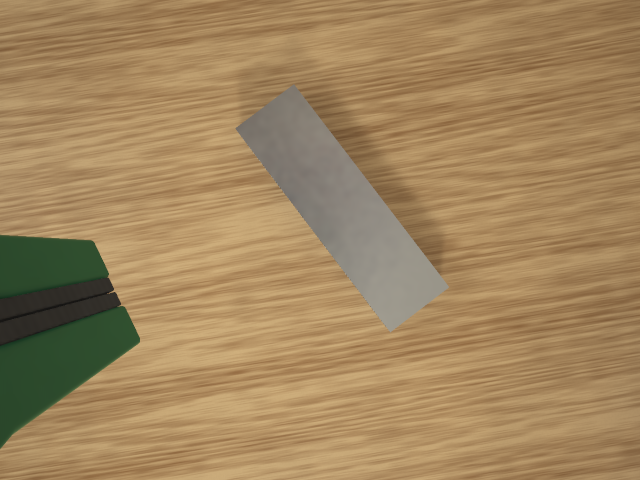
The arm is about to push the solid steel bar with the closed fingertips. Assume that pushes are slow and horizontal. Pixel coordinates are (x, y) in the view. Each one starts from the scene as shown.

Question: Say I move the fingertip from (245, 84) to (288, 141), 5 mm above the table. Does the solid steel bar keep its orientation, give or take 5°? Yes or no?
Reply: Yes

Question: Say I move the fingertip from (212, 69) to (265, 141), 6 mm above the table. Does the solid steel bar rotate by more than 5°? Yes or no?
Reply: No

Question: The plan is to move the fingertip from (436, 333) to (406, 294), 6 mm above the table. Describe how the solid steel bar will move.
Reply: It slides along with almost no turn.

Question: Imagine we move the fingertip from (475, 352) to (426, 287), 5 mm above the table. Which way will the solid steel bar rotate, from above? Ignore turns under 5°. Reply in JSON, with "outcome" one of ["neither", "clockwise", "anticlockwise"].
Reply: {"outcome": "neither"}

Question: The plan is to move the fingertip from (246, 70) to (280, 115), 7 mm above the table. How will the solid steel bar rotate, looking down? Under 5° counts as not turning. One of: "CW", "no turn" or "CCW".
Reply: no turn
